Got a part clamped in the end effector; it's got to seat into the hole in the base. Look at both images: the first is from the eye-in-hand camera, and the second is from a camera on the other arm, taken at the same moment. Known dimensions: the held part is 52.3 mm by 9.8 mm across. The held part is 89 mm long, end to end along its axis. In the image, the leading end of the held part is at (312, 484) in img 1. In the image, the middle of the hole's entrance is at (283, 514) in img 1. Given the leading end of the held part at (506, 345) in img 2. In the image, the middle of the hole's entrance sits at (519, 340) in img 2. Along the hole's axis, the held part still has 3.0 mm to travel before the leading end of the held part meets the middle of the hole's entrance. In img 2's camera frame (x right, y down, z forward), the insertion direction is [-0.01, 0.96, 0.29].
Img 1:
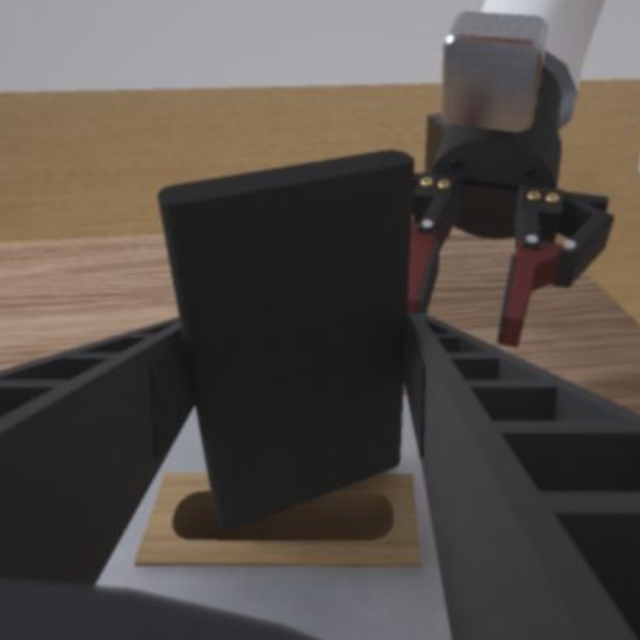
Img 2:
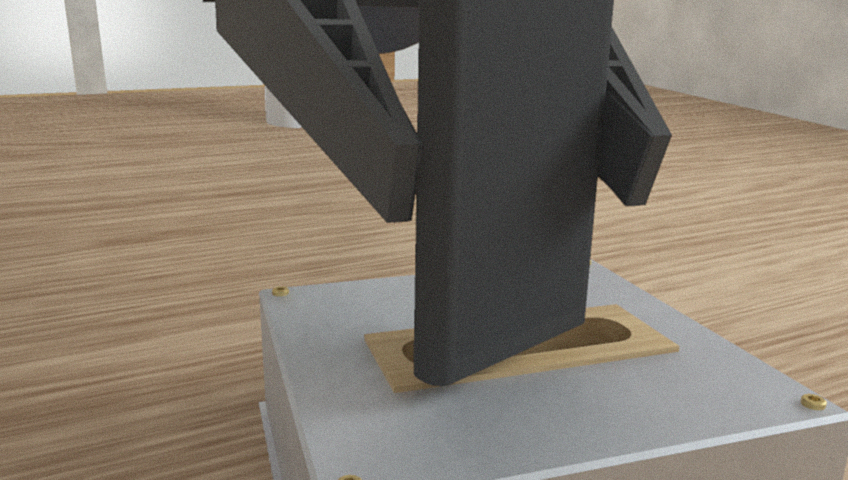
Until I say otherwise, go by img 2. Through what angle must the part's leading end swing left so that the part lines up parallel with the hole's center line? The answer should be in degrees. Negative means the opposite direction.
0
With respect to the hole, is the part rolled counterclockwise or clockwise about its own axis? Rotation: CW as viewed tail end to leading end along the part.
Counterclockwise
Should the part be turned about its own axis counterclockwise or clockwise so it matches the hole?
Clockwise
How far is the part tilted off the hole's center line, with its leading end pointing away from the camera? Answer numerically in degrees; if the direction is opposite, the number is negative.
0
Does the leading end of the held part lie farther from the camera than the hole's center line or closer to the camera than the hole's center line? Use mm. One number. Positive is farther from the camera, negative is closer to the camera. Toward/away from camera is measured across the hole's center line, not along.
-9.7
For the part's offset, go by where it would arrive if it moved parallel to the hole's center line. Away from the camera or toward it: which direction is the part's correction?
Away from the camera.
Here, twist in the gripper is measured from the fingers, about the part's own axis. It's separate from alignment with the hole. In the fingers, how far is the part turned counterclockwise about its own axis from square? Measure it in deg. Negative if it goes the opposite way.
26
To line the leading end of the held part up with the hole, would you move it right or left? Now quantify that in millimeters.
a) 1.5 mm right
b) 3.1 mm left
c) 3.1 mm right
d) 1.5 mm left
c
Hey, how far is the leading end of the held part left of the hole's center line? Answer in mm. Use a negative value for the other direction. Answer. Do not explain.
3.1
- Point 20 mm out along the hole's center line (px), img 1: (279, 461)
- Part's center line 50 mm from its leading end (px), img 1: (303, 334)
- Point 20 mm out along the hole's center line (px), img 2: (524, 260)
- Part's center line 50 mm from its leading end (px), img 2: (518, 123)
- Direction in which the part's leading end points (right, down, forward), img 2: [-0.02, 0.96, 0.30]
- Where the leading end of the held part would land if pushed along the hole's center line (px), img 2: (505, 356)
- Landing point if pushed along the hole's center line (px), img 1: (312, 491)
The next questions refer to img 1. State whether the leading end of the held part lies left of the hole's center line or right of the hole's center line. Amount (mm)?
Right, 8.0 mm
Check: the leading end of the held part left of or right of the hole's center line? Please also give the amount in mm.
Right, 8.0 mm
